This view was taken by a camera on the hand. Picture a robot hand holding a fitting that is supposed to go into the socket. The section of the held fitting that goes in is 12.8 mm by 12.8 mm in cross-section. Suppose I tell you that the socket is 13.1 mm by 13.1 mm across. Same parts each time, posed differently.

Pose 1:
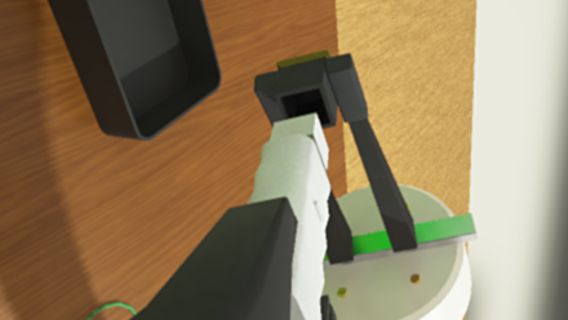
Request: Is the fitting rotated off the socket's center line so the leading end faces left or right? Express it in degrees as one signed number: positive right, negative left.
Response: 0
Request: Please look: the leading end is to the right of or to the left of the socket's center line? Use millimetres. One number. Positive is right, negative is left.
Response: 0.0
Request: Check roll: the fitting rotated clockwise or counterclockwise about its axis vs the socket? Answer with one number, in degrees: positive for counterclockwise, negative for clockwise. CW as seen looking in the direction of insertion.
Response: 0
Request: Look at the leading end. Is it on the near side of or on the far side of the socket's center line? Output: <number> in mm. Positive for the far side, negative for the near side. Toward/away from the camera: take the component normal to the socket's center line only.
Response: 0.0
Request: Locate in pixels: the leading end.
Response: [301, 135]
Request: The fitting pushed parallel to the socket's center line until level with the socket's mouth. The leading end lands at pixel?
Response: [305, 110]

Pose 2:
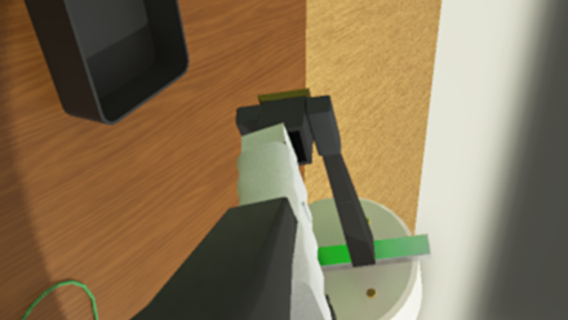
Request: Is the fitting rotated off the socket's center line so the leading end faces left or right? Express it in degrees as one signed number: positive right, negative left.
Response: -7
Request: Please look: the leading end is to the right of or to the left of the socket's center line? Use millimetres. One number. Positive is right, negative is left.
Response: -4.8
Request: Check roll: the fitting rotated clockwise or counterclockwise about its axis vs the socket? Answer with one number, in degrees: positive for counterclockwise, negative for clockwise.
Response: 6
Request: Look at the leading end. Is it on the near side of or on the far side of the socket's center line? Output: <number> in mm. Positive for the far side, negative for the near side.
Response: -13.4
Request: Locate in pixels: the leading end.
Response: [269, 146]
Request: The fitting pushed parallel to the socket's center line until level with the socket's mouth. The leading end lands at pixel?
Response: [275, 113]
